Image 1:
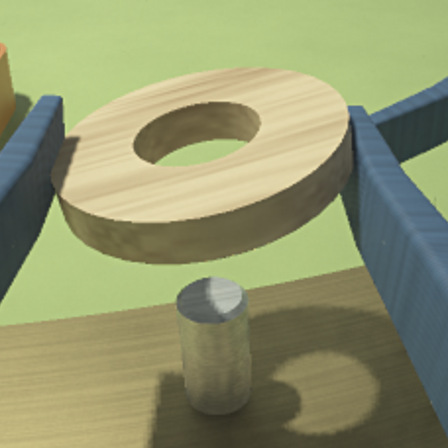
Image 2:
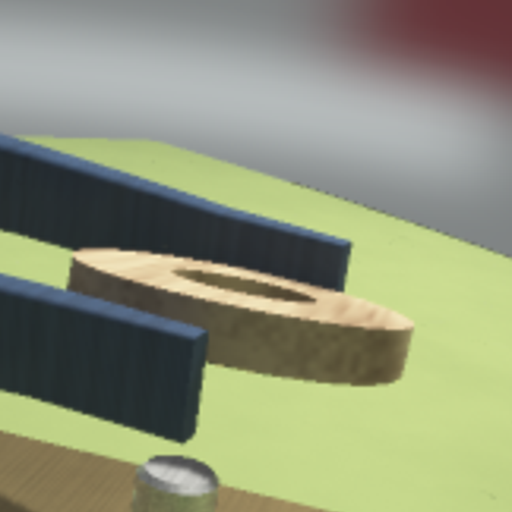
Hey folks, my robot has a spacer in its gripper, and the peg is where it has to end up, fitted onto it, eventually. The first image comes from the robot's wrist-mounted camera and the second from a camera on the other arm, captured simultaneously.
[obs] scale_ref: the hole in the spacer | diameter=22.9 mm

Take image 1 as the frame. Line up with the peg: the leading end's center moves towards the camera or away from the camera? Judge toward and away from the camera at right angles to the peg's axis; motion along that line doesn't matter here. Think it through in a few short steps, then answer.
Image 1: leading end at (205, 171), peg at (211, 295)
Image 2: leading end at (233, 337), peg at (179, 469)
Let g be the gap along the axis, d the offset away from image 1's camera, and s the offset to the right in image 1
s ≈ 0.5 mm
In image 1 it looks 22.4 mm out along the axis: 0.76 g + 0.65 d = 22.4
In image 2 it looks 5.1 mm across the axis (right is positive): 0.93 d - 0.36 s = 5.1
Solving: g = 24.6 mm, d = 5.7 mm
So: Towards
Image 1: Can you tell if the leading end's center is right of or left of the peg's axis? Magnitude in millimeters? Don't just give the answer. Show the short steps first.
Leading end at (205, 171), peg at (211, 295)
Gap along the axis ≈ 24.7 mm
Pushed straight on, it lands at (212, 277)
Its miss has a component of 2.6 px right
Scale that way ≈ 5.15 px/mm
Offset = 2.6 / 5.15 = 0.5 mm
So: Right, 0.5 mm
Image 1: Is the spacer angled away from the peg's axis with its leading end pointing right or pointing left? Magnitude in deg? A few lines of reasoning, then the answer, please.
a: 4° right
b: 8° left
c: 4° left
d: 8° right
Leading end at (205, 171)
10 mm back along its center line: (194, 123)
If it were straight, that would be at (202, 122)
The difference has a component of 8.1 px left
At about 5.75 px/mm, that's 8.1 / 5.75 = 1.4 mm
Its top leans asin(1.4 / 10) = 8° that way, so its leading end points right
So: d
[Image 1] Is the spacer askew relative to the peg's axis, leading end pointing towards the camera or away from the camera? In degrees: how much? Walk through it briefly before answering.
Leading end at (205, 171)
10 mm back along its center line: (194, 123)
If it were straight, that would be at (202, 122)
The difference has a component of 0.2 px towards the camera
At about 2.53 px/mm, that's 0.2 / 2.53 = 0.1 mm
Its top leans asin(0.1 / 10) = 1° that way, so its leading end points away from the camera
So: Away, 1°
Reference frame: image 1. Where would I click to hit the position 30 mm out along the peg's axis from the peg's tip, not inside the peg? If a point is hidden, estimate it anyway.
(202, 161)
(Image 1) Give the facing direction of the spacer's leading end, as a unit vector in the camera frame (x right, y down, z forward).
[0.20, 0.91, 0.36]
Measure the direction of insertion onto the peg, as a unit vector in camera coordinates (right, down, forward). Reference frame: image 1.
[0.06, 0.93, 0.35]
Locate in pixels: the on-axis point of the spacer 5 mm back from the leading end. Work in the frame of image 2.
(240, 306)
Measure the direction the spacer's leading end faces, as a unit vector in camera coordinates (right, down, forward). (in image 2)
[-0.19, 0.95, 0.26]
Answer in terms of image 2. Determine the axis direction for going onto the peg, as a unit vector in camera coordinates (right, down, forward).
[-0.14, 0.91, 0.39]
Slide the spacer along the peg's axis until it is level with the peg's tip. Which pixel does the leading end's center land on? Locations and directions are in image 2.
(209, 480)
